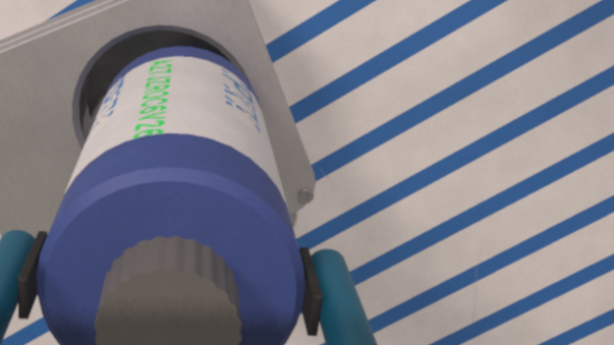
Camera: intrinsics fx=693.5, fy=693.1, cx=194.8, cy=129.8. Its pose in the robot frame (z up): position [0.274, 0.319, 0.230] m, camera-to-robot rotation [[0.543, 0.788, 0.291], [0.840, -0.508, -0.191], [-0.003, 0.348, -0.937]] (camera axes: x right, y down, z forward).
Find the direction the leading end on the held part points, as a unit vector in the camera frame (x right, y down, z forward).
[0.00, -0.35, 0.94]
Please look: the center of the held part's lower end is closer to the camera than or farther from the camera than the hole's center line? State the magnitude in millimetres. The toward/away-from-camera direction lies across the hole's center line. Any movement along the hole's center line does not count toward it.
farther, 2.1 mm
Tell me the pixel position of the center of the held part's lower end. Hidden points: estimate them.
[181, 123]
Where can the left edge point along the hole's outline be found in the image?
[78, 107]
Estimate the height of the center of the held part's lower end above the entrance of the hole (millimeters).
0.2 mm
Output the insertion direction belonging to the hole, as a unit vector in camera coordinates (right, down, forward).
[0.00, -0.35, 0.94]
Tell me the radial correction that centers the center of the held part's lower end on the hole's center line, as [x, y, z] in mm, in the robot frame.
[-5.5, -3.4, 0.0]
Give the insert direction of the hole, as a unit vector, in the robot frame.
[0.00, 0.00, -1.00]
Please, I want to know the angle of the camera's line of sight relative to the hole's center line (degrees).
19°
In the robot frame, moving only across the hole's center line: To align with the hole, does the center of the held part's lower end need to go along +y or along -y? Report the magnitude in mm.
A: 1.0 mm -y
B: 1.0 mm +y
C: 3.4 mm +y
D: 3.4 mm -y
D
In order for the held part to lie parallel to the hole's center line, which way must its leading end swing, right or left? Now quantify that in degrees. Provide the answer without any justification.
0°
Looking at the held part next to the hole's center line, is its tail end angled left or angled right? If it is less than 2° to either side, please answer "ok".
ok
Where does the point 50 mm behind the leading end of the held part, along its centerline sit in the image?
[177, 185]
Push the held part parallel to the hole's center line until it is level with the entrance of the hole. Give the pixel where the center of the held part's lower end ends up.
[181, 123]
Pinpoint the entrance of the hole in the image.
[164, 116]
